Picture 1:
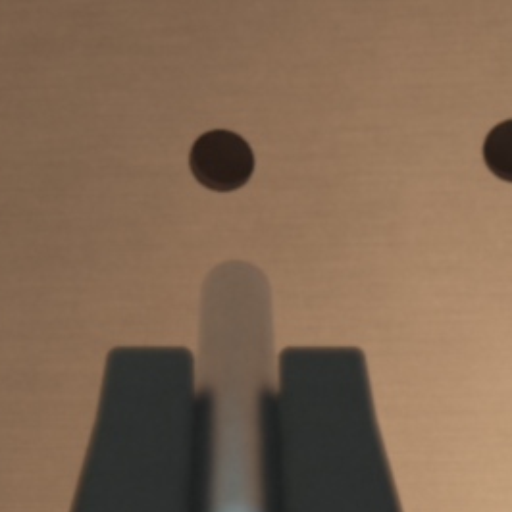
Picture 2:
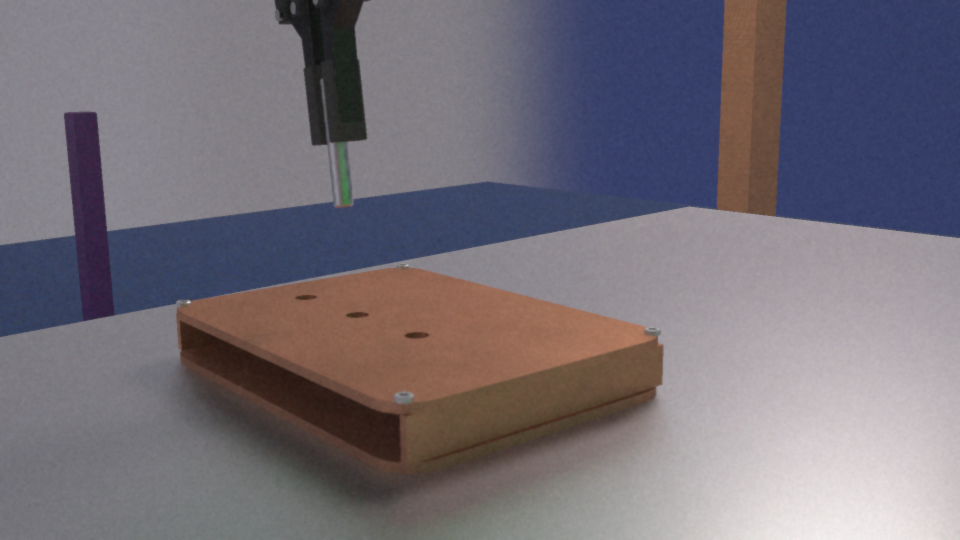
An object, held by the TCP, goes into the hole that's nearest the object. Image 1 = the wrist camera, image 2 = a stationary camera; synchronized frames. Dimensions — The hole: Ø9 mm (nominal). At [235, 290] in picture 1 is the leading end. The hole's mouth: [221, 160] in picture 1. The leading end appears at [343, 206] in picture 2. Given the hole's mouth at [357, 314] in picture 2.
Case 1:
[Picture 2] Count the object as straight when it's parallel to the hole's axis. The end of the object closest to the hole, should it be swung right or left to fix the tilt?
It should be swung left.
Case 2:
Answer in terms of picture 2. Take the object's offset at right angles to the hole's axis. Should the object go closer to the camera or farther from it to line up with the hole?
Closer
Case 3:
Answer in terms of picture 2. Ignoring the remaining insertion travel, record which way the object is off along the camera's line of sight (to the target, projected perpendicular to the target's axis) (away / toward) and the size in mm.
Away, 7 mm
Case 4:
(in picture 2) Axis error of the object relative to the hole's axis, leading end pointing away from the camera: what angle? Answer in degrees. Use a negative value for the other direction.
-7
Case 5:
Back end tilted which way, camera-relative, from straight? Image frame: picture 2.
Away from the camera.
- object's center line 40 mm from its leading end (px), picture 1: [236, 490]
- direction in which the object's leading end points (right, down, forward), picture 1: [0.00, -0.25, 0.97]
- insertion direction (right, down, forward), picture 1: [0.14, -0.26, 0.96]
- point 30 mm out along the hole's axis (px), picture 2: [354, 238]
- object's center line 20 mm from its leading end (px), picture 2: [338, 154]
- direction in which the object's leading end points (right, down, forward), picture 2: [0.09, 0.99, 0.10]
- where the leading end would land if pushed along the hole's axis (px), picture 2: [347, 311]
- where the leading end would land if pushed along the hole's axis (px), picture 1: [277, 162]
